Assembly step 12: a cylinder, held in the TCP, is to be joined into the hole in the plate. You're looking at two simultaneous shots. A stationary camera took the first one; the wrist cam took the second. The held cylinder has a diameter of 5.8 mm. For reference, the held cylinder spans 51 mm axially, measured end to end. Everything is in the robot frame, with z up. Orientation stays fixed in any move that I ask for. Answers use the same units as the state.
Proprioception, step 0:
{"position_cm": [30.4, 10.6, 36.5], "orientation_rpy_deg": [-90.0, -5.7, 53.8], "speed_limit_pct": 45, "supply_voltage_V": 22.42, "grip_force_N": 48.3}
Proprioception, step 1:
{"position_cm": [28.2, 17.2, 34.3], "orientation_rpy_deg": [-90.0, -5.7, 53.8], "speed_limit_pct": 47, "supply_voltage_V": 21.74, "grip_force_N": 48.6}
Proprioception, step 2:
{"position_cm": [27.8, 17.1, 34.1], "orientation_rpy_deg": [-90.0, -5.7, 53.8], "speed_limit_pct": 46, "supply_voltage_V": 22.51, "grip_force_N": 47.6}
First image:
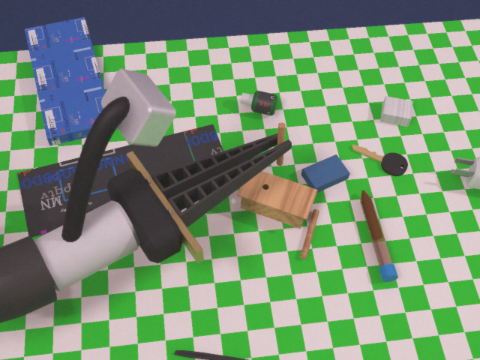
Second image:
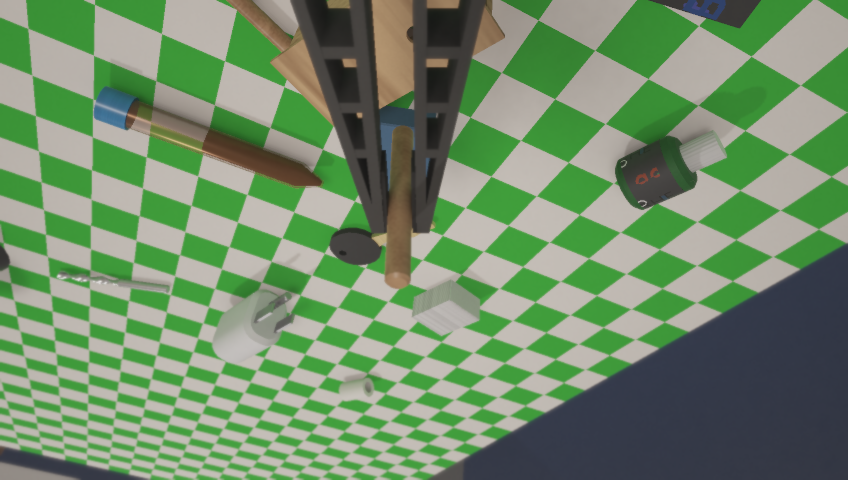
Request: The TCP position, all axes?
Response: [27.8, 17.1, 34.1]
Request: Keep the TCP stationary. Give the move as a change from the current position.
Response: [0.0, 0.0, 0.0]
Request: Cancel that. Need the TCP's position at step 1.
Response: [28.2, 17.2, 34.3]
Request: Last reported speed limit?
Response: 46%
